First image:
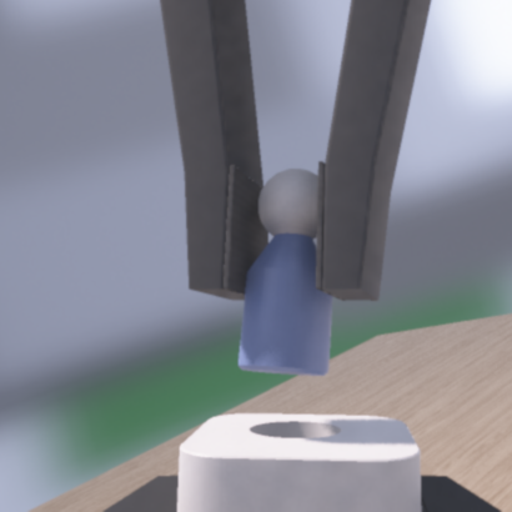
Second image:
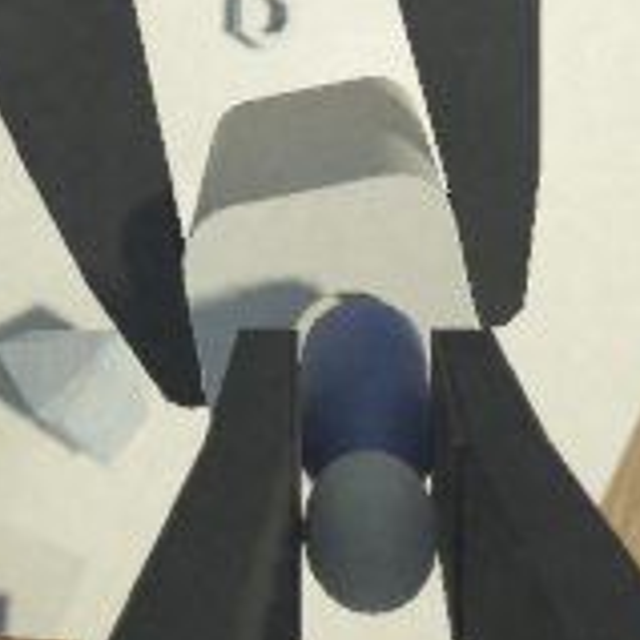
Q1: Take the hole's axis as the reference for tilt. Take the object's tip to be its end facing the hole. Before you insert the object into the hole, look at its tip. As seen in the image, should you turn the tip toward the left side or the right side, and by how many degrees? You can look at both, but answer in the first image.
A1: The right side, 4 degrees
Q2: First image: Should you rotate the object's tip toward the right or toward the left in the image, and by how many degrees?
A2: Toward the right, 4°
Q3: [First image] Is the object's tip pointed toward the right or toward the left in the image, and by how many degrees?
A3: Toward the left, 4°
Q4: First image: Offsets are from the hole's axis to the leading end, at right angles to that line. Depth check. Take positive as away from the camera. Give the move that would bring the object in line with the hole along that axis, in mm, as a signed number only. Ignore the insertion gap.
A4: +2.8
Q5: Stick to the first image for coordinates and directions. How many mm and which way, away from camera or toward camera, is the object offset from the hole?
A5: 2.8 mm toward the camera.
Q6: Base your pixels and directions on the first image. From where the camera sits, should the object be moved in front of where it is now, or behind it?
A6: behind
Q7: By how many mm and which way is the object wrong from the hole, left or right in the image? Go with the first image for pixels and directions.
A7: 1.8 mm left
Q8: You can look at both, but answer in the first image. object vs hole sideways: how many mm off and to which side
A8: 1.8 mm, left
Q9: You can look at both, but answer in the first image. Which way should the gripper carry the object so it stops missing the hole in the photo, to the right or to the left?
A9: It should carry it to the right.
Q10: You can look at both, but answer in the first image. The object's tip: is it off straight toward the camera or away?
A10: Toward, by 8°.
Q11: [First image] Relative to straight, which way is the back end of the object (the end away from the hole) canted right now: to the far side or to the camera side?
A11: Far side
